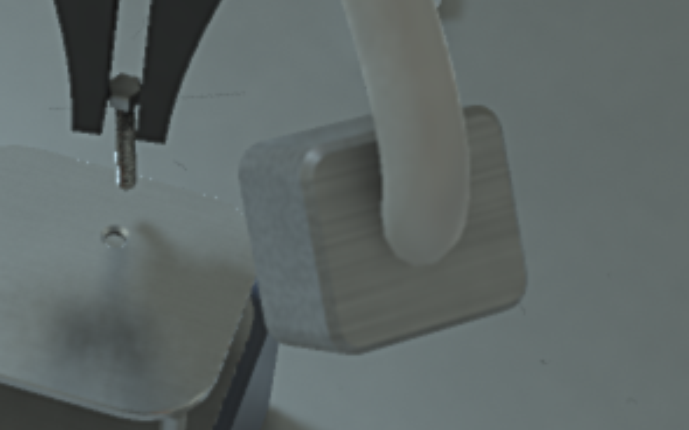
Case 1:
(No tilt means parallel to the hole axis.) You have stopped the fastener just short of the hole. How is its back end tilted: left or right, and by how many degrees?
Left, 4°

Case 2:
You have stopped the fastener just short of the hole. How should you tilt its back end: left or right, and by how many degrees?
Right, 4°

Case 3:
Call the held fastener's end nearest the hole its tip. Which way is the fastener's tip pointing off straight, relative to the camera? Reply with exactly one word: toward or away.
away

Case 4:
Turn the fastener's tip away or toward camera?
toward

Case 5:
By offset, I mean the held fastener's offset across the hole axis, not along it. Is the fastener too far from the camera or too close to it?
Too far from the camera, by 6 mm.

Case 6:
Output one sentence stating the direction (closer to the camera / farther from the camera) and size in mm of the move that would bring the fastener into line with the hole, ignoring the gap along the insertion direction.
Move it 6 mm closer to the camera.

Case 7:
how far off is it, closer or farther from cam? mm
farther, 6 mm

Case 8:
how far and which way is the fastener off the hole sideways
1 mm right

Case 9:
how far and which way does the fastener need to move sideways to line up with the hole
1 mm left

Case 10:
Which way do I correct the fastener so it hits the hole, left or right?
left
